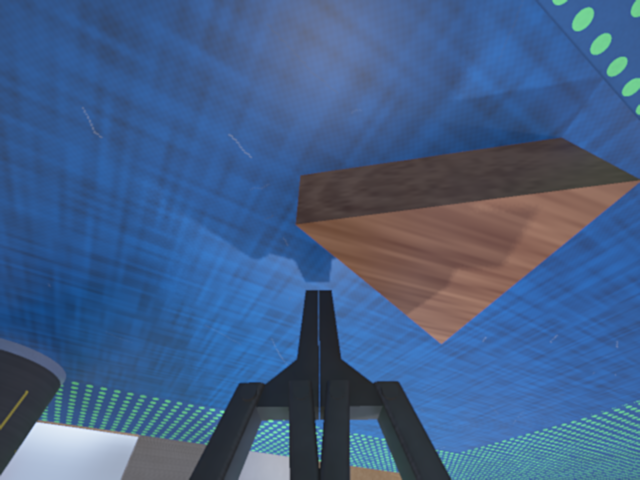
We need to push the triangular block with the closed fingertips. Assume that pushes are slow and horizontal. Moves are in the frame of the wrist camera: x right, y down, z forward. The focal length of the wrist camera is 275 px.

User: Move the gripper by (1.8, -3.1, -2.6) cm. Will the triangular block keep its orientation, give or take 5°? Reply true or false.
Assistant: false

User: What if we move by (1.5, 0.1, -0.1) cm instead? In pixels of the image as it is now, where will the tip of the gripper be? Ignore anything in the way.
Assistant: (354, 301)

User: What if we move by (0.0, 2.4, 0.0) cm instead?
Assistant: (318, 357)

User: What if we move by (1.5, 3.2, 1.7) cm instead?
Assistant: (351, 358)

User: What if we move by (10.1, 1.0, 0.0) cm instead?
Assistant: (563, 322)

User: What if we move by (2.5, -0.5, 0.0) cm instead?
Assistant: (379, 286)

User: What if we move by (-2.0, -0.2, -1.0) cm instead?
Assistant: (266, 298)

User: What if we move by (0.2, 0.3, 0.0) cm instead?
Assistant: (323, 306)
